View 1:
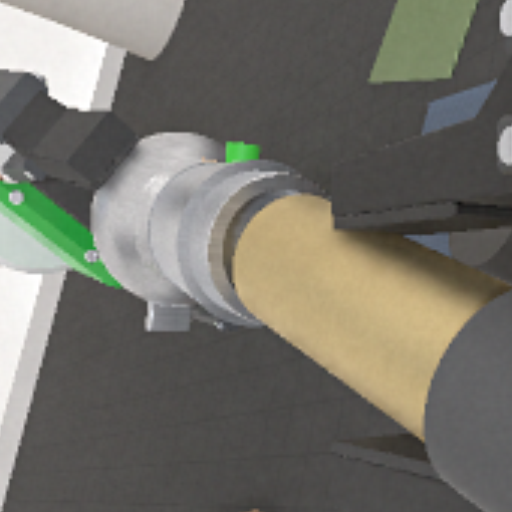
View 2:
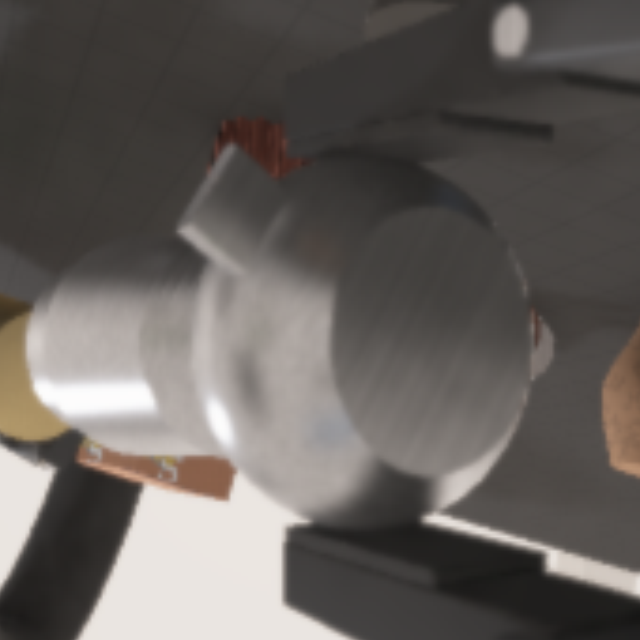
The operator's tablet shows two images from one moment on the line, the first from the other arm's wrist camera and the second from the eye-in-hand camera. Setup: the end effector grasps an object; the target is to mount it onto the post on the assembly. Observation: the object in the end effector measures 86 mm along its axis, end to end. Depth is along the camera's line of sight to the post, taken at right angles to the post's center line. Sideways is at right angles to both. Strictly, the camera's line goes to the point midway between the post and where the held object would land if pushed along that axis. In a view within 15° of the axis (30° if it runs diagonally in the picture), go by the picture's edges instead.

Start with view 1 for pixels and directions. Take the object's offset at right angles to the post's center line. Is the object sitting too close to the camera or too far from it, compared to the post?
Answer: Too far
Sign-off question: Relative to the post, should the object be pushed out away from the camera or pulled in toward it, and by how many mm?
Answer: In toward the camera, 9.8 mm
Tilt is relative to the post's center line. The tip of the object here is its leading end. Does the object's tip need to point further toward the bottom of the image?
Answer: Yes
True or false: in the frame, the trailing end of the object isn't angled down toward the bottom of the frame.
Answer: False
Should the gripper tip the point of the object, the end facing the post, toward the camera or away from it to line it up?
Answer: Away from it
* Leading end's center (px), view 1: (281, 251)
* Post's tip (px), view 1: (296, 261)
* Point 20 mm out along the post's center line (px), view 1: (249, 233)
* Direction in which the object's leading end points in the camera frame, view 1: [0.48, 0.19, -0.86]
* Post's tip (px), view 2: (40, 376)
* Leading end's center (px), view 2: (112, 345)
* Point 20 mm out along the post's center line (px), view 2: (92, 397)
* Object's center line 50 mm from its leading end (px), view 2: (270, 343)
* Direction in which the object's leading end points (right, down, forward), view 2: [-0.60, 0.01, 0.80]
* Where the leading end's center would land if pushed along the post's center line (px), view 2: (54, 325)
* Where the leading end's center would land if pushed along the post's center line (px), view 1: (334, 282)
